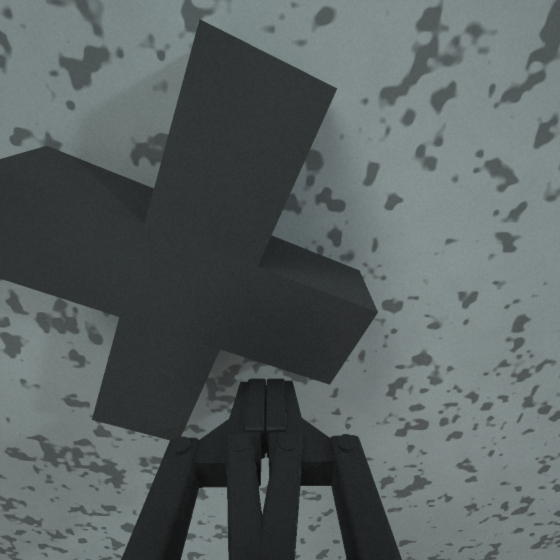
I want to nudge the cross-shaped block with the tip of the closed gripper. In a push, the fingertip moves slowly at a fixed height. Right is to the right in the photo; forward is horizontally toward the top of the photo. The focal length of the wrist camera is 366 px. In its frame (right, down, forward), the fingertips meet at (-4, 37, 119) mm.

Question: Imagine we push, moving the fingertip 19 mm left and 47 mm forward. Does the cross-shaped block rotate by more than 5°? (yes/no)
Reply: no
